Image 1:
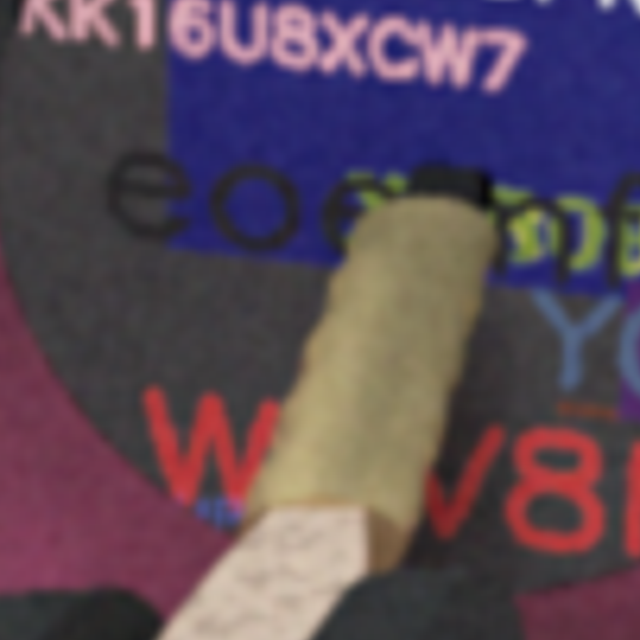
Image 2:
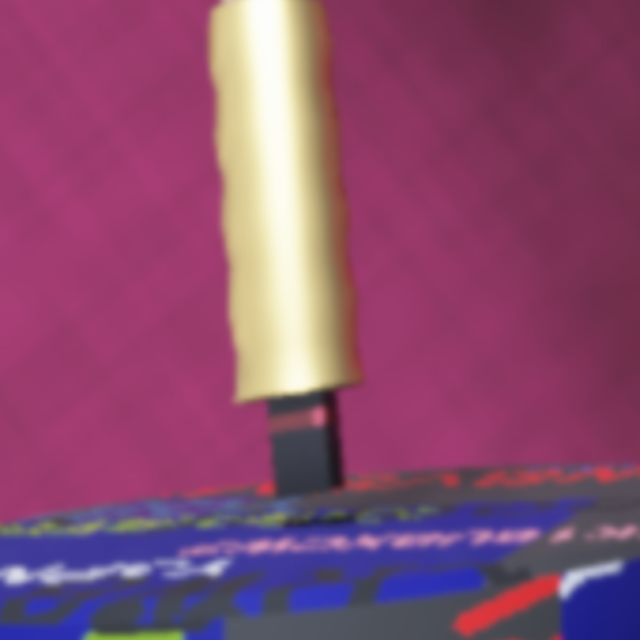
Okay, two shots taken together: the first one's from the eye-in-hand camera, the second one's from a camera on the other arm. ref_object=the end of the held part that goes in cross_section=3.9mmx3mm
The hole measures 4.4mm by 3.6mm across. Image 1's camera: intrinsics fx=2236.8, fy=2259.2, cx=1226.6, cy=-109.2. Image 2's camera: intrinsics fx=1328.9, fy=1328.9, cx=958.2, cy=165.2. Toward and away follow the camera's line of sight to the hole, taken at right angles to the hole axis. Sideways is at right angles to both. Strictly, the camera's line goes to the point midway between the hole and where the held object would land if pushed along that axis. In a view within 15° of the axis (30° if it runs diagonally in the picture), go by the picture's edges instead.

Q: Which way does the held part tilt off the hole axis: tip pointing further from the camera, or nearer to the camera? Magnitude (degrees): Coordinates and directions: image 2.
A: 7 degrees nearer
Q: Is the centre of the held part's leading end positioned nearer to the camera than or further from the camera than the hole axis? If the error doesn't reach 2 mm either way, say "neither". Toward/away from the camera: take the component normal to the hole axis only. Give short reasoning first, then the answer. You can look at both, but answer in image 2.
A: Image 2: tip at (310, 494), hole at (319, 522)
Image 1: tip at (445, 182), hole at (455, 188)
Let g be the gap along the axis, d the offset away from image 2's camera, and s the offset to the right in image 2
s ≈ -0.5 mm
In image 2 it looks 1.7 mm out along the axis: 0.99 g + 0.13 d = 1.7
In image 1 it looks -0.6 mm across the axis (right is positive): 0.81 d - 0.59 s = -0.6
Solving: g = 1.9 mm, d = -1.1 mm
Answer: neither
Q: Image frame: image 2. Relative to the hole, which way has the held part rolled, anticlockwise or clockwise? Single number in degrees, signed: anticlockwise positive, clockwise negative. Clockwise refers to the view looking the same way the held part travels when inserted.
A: 3
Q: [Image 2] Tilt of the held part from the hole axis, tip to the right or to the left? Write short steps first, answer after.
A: Tip at (310, 494)
20 mm back along its center line: (282, 170)
If it were straight, that would be at (314, 162)
The difference has a component of 32.7 px to the left
At about 18.02 px/mm, that's 32.7 / 18.02 = 1.8 mm
Its tail end leans asin(1.8 / 20) = 5° that way, so its tip points to the right
Answer: Right
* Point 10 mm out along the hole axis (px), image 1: (396, 271)
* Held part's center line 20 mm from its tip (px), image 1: (371, 397)
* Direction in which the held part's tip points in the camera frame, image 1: [-0.14, -0.38, 0.91]
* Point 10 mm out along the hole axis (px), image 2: (321, 356)
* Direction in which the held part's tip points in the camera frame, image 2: [0.17, 0.97, -0.16]
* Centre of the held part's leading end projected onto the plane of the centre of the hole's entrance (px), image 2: (310, 525)
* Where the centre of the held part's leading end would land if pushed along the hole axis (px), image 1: (455, 168)
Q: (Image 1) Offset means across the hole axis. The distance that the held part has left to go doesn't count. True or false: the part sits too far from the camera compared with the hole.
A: False
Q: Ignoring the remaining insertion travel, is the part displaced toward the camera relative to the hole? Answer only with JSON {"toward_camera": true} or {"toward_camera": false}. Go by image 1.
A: {"toward_camera": true}
